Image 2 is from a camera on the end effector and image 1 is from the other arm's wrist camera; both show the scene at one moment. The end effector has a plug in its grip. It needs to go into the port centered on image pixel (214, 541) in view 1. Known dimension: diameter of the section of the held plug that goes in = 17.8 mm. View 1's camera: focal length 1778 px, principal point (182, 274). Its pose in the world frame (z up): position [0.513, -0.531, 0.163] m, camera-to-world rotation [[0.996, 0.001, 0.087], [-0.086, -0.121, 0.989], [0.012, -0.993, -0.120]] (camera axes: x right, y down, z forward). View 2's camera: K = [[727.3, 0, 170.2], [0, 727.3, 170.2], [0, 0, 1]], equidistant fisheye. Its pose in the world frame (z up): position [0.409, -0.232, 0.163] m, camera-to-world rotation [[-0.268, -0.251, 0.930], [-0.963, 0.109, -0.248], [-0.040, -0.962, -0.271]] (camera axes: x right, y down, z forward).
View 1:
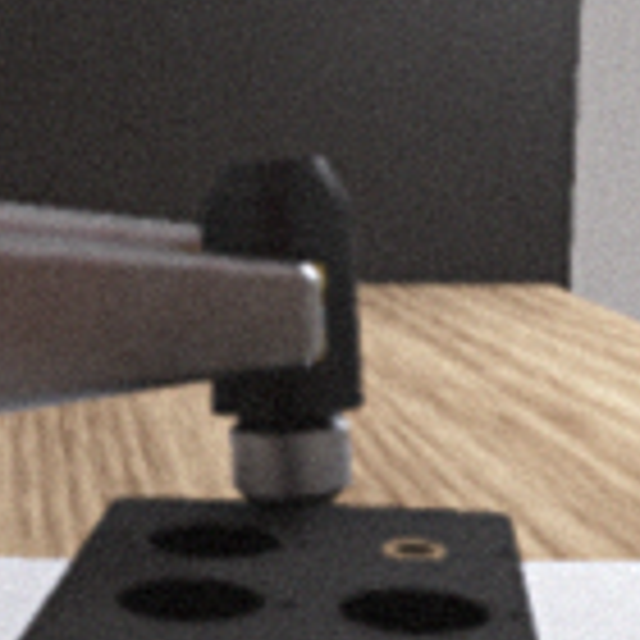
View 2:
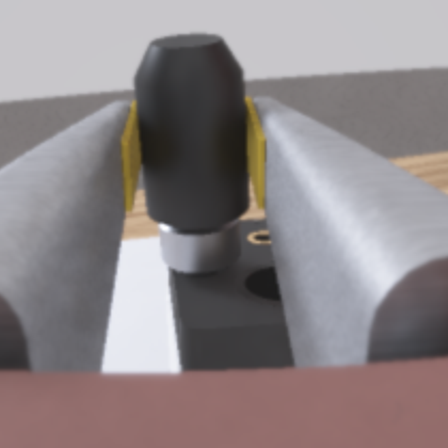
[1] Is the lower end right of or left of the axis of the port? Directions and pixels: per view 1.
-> right
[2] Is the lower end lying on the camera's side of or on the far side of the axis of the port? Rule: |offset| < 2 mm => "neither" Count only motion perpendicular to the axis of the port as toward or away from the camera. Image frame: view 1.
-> far side
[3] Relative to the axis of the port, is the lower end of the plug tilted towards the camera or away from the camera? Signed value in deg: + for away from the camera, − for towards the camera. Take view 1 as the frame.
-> -3.0
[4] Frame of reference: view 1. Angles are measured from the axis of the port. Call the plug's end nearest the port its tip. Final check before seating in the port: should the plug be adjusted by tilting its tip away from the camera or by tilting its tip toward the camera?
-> It should be adjusted by tilting its tip 3.0° away from the camera.
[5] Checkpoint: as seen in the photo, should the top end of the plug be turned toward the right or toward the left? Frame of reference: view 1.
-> right
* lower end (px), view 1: (293, 501)
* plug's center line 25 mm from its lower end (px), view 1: (283, 333)
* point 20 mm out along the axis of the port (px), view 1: (216, 398)
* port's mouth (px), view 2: (287, 282)
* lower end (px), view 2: (202, 263)
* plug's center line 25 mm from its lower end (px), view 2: (194, 158)
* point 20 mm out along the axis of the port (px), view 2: (288, 194)
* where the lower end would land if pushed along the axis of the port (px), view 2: (202, 270)
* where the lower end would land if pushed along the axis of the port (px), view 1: (293, 512)
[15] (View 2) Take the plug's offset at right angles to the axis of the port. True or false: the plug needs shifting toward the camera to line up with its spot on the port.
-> True
